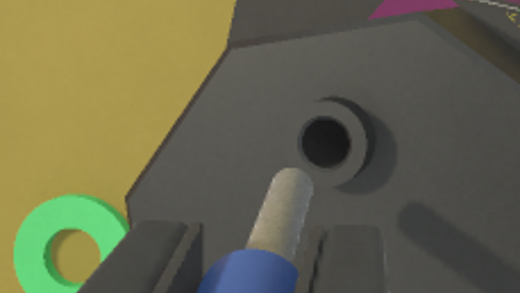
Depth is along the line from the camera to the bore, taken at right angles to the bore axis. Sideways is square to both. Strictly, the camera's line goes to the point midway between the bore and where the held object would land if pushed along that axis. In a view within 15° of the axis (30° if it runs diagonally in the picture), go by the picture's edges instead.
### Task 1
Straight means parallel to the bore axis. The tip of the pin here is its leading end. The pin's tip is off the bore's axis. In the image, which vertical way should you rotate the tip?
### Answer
Down

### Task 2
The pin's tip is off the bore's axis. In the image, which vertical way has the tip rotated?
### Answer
Up

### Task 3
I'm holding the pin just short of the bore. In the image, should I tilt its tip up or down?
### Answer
Down

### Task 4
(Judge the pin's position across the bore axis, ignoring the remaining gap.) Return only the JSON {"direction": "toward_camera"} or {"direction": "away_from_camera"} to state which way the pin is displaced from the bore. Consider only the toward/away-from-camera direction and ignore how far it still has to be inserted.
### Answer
{"direction": "away_from_camera"}

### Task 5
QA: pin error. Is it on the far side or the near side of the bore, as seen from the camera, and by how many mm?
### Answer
Far side, 2 mm

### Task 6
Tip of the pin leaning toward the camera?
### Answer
No

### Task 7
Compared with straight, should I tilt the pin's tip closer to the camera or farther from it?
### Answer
Closer to the camera.

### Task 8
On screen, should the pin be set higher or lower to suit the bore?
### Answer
higher

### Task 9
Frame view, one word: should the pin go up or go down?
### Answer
up
